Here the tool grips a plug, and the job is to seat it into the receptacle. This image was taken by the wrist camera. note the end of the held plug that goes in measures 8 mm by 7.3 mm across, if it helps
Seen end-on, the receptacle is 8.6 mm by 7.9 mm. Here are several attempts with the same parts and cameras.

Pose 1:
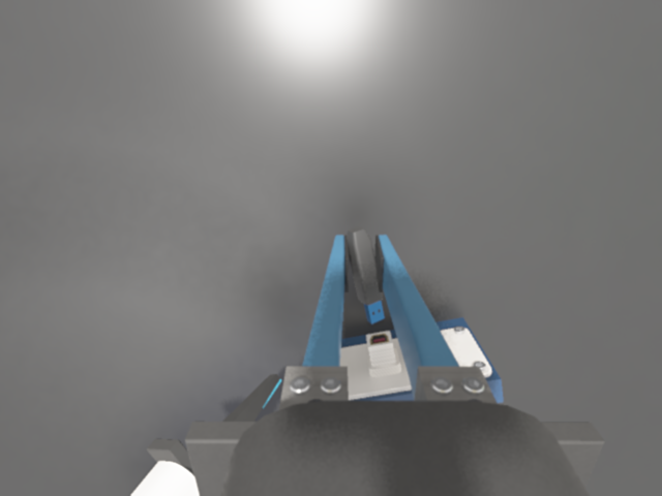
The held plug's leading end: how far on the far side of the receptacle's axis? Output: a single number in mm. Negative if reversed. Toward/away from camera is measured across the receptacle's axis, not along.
-5
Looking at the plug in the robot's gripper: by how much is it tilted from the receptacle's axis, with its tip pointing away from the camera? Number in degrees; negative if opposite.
0
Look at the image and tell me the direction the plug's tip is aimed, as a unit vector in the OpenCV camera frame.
[0.22, 0.93, 0.30]

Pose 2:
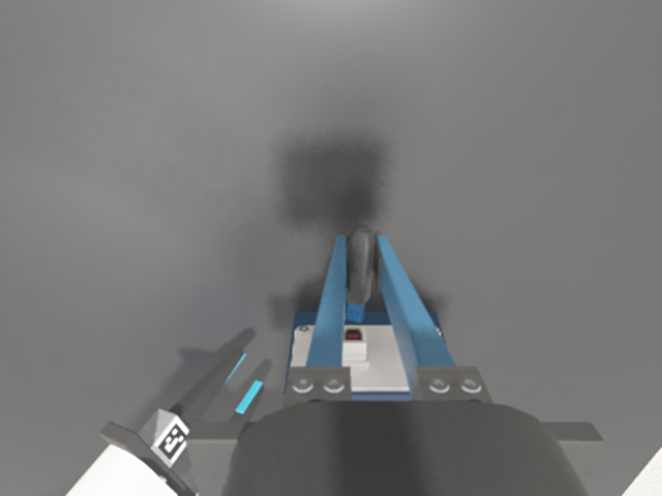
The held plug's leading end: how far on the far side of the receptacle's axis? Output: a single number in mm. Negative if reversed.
5
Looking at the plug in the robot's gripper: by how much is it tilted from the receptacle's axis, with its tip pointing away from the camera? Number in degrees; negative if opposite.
-10
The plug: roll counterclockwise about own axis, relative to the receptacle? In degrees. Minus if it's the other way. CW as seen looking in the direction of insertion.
-26
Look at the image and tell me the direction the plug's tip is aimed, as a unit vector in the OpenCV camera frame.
[-0.05, 0.92, 0.39]

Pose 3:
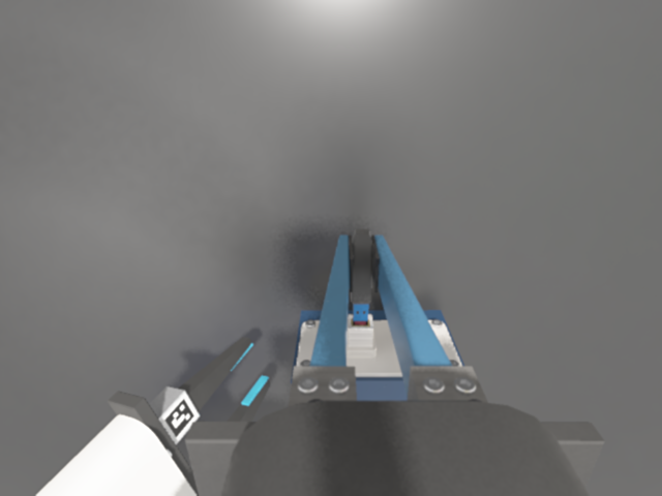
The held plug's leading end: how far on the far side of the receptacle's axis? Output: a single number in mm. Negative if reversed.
0
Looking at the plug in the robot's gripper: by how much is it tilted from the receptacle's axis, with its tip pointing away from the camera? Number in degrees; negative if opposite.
0
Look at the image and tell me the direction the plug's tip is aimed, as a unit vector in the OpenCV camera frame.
[0.01, 0.91, 0.42]

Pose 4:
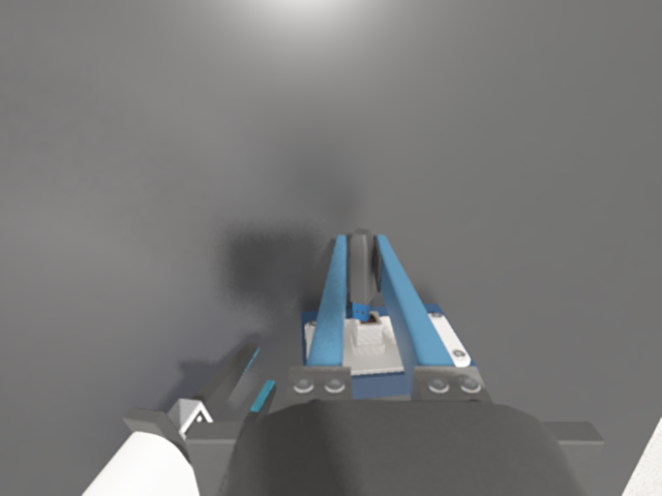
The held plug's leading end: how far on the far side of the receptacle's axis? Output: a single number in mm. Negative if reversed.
-2
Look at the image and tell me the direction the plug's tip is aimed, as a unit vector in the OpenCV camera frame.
[0.04, 0.91, 0.42]

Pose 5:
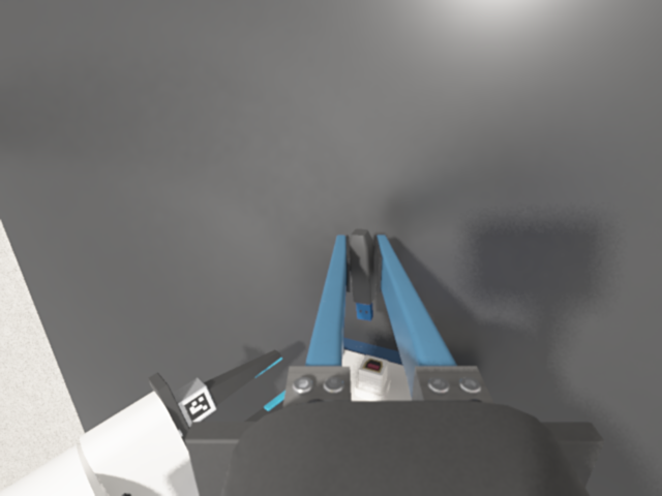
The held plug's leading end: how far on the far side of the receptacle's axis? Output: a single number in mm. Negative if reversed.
6
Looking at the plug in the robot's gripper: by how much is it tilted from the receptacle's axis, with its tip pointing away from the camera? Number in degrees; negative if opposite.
2
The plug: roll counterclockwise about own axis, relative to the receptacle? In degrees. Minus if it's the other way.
-1
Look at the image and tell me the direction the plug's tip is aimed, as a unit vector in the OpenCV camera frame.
[0.10, 0.89, 0.44]

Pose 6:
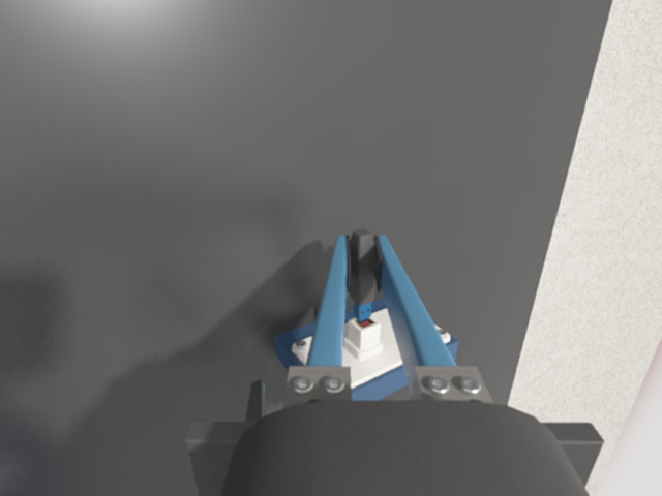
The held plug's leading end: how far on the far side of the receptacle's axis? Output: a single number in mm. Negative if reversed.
-3
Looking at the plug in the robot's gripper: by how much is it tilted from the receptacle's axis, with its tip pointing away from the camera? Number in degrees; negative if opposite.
4
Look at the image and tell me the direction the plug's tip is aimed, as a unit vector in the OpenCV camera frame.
[0.03, 0.89, 0.45]

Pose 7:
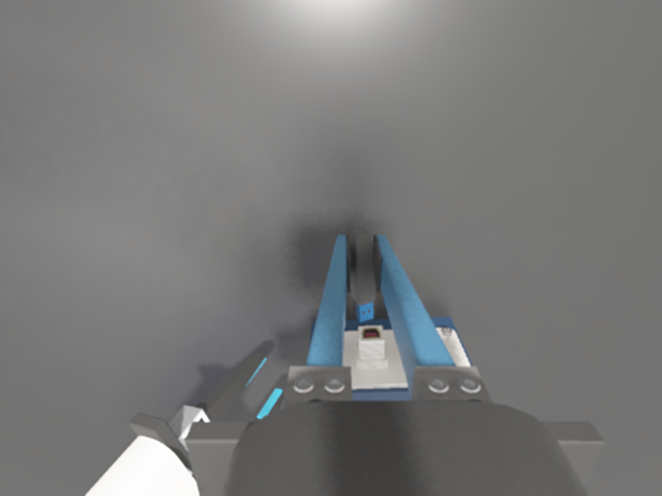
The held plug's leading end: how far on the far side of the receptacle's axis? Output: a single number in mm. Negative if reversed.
0
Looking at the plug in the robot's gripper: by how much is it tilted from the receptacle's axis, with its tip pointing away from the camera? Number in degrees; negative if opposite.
0
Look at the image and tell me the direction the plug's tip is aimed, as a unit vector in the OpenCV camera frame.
[0.07, 0.90, 0.42]

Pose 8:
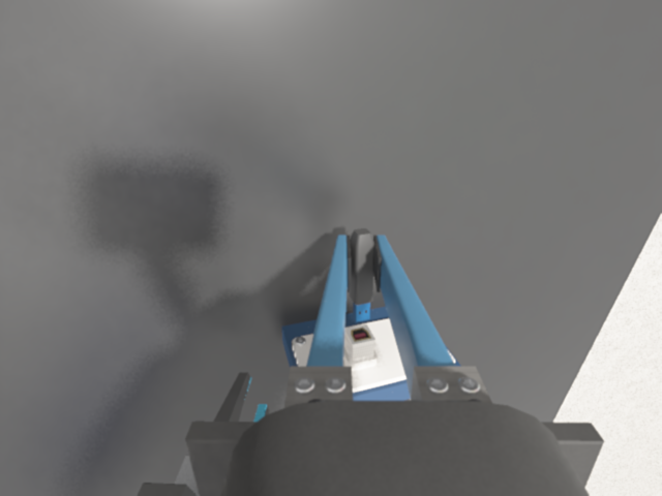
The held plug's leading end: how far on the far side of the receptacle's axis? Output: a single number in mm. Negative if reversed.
2
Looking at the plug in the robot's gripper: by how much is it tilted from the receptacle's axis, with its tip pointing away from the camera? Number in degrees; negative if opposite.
-5
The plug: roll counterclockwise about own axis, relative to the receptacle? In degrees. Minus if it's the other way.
2
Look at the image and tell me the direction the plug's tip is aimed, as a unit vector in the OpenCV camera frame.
[0.01, 0.91, 0.42]
